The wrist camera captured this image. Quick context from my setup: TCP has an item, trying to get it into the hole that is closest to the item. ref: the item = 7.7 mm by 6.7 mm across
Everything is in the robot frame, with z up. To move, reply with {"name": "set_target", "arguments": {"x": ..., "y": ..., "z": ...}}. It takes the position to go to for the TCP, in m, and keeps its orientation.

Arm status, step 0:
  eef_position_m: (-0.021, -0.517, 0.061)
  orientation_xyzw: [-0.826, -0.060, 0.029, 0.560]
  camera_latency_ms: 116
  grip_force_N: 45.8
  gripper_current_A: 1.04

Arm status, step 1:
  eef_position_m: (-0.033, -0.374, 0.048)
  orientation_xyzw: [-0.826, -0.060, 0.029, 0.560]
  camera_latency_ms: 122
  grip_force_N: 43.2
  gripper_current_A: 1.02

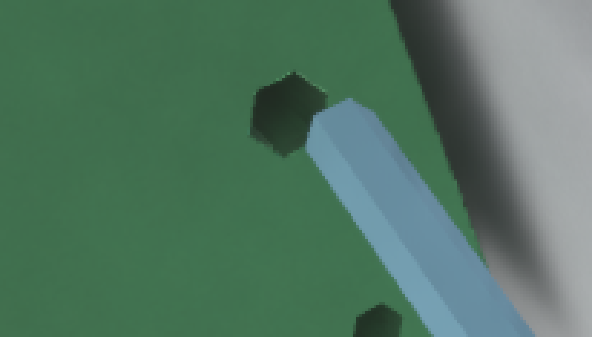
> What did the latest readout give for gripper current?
1.02 A
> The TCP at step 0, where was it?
(-0.021, -0.517, 0.061)
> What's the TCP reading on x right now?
-0.033 m
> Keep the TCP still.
{"name": "set_target", "arguments": {"x": -0.033, "y": -0.374, "z": 0.048}}
